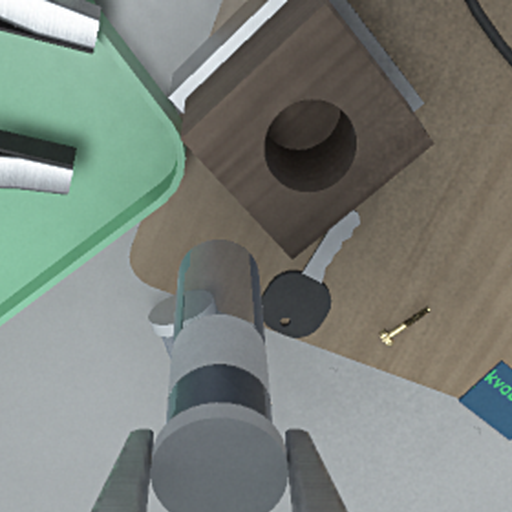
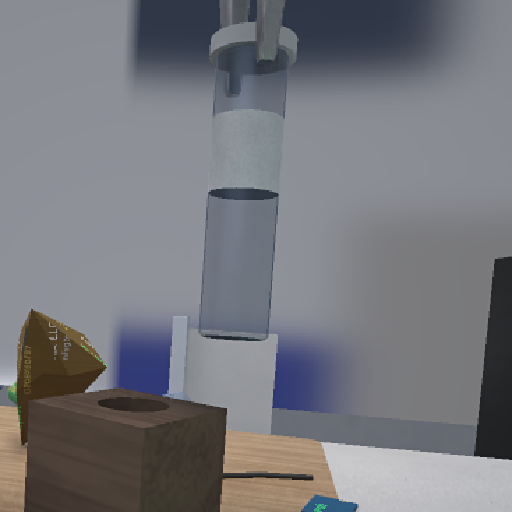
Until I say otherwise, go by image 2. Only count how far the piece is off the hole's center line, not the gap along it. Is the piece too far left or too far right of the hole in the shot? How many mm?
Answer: Right, 31.1 mm
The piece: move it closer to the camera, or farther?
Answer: Farther
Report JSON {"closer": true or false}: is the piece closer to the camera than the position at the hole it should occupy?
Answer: {"closer": true}
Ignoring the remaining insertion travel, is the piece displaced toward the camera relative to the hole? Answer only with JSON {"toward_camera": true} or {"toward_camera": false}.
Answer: {"toward_camera": true}
